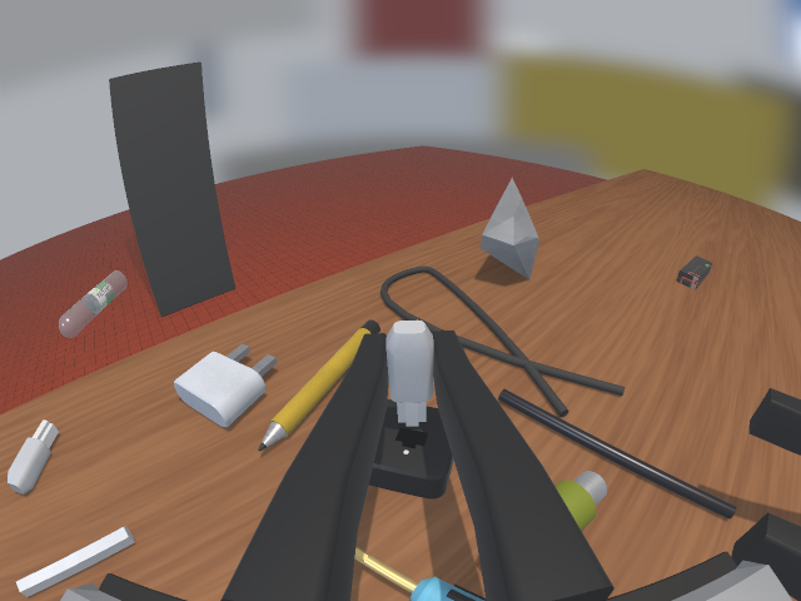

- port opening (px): (411, 436)
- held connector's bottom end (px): (412, 416)
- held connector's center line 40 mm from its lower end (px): (409, 342)
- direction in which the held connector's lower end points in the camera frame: [0.03, 0.86, 0.50]
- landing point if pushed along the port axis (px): (412, 419)

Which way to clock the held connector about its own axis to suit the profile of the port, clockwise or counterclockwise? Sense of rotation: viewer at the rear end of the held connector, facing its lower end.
clockwise

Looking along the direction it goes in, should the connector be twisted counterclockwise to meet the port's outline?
No.

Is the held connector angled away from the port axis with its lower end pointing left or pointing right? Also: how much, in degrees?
right, 1 degree

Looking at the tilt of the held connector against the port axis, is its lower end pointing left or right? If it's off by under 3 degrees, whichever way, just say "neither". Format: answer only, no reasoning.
neither

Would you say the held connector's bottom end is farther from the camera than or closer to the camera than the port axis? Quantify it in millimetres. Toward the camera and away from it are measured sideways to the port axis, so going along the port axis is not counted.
farther, 10 mm

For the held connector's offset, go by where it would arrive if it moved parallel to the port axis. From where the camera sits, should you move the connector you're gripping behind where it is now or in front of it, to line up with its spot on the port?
In front
